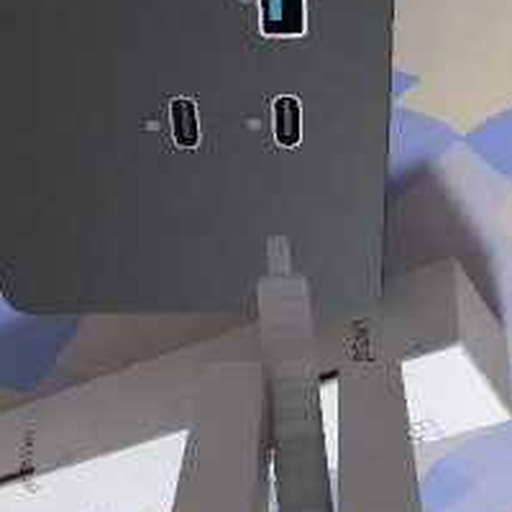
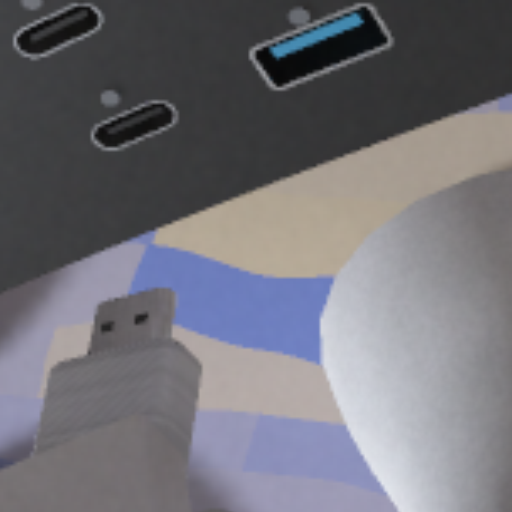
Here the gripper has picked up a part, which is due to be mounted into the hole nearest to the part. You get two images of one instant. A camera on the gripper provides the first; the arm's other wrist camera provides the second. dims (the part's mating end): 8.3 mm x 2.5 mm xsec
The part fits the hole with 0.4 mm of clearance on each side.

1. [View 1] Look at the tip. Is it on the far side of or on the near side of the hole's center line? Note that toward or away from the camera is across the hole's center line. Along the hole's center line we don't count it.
Near side
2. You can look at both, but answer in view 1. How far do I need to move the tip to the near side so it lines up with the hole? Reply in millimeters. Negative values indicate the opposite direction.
-3
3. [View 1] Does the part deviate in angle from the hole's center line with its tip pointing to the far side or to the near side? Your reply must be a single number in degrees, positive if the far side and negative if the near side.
-8
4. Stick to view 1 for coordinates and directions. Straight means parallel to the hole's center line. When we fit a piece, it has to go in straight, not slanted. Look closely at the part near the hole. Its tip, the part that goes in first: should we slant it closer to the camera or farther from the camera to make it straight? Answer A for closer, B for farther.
B
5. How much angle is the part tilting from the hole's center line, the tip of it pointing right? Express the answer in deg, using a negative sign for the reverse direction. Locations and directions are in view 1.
-7
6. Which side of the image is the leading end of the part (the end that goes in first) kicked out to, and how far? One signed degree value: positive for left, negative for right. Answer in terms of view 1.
7°
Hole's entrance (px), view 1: (287, 121)
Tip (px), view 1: (278, 253)
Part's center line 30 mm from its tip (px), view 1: (301, 483)
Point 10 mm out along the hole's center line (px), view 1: (284, 171)
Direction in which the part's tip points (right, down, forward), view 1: [-0.11, -0.91, 0.40]
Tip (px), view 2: (137, 300)
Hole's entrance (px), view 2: (134, 125)
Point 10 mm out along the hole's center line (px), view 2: (125, 188)
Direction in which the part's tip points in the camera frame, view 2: [0.13, -0.90, 0.41]
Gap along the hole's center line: 27 mm
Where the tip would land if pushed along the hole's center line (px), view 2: (158, 113)
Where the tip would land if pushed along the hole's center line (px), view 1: (285, 104)
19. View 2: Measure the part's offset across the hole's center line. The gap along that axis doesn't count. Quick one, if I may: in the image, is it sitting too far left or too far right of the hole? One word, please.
right
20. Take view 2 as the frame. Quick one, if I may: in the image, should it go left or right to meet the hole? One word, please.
left
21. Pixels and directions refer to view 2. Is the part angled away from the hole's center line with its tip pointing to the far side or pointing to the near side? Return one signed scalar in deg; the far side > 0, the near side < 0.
-10
